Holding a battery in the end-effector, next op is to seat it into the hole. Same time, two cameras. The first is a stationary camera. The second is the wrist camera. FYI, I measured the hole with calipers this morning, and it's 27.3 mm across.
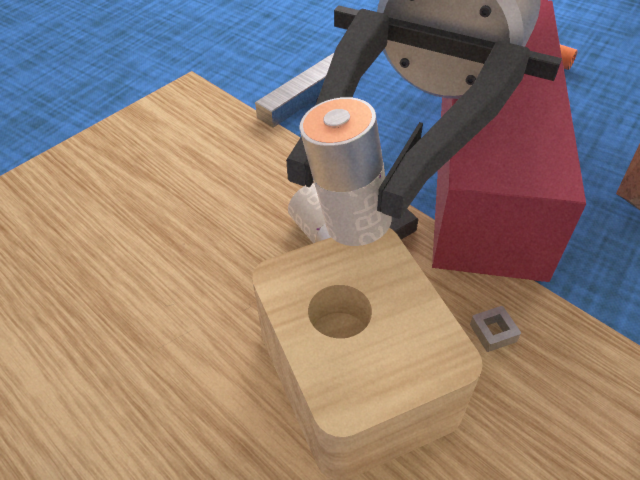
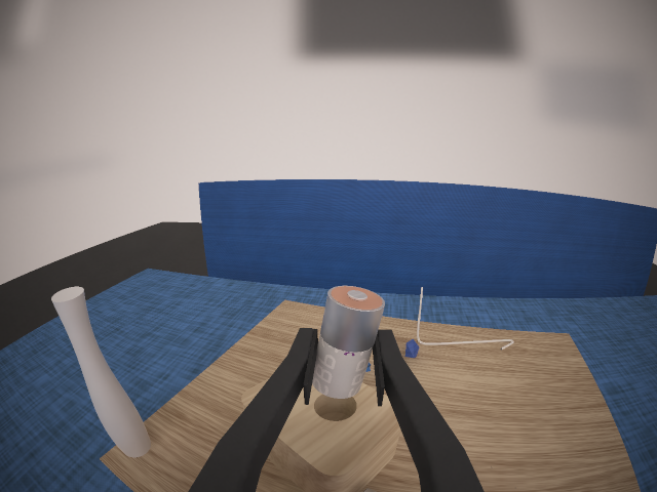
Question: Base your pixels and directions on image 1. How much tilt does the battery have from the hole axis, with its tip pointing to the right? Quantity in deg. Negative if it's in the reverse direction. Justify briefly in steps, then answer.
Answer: Tip at (358, 221)
50 mm back along its center line: (337, 119)
If it were straight, that would be at (364, 120)
The difference has a component of 27.2 px to the left
At about 3.01 px/mm, that's 27.2 / 3.01 = 9.0 mm
Its top leans asin(9.0 / 50) = 10° that way, so its tip points to the right
Answer: 10
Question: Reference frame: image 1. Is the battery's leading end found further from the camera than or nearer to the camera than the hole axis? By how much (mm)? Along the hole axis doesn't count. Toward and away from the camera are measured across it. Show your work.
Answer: Image 1: tip at (358, 221), hole at (339, 310)
Image 2: tip at (336, 382), hole at (335, 405)
Let g be the gap along the axis, d the offset away from image 1's camera, and s the offset to the right in image 1
s ≈ 6.4 mm
In image 1 it looks 35.1 mm out along the axis: 0.55 g + 0.83 d - 0.02 s = 35.1
In image 2 it looks 12.4 mm out along the axis: 0.68 g - 0.69 d - 0.26 s = 12.4
Solving: g = 38.1 mm, d = 17.2 mm
Answer: Further, 17.2 mm
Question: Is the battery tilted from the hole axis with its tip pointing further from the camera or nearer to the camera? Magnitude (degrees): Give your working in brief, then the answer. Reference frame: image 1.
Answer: If it were straight, the battery would be seen about 42° from end-on
It's seen about 44° from end-on
Its top leans 44 - 42 = 2° further from the camera, so its tip points nearer to the camera
Answer: Nearer, 2 degrees
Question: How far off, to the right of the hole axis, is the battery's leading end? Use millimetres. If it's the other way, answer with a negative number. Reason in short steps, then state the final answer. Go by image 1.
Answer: Tip at (358, 221), hole at (339, 310)
Gap along the axis ≈ 38.0 mm
Pushed straight in, it lands at (355, 279)
Its miss has a component of 14.7 px to the right
Scale that way ≈ 2.3 px/mm
Offset = 14.7 / 2.3 = 6.4 mm
Answer: 6.4
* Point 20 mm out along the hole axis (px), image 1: (340, 283)
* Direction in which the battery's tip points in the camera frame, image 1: [0.19, 0.66, 0.73]
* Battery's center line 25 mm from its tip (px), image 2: (345, 343)
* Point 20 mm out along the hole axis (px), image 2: (335, 383)
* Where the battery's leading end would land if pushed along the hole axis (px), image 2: (335, 426)
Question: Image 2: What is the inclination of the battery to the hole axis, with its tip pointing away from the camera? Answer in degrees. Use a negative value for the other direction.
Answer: -2
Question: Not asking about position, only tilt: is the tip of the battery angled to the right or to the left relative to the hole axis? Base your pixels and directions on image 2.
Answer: Left
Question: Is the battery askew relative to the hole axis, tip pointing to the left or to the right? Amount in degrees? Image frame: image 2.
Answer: Left, 10 degrees
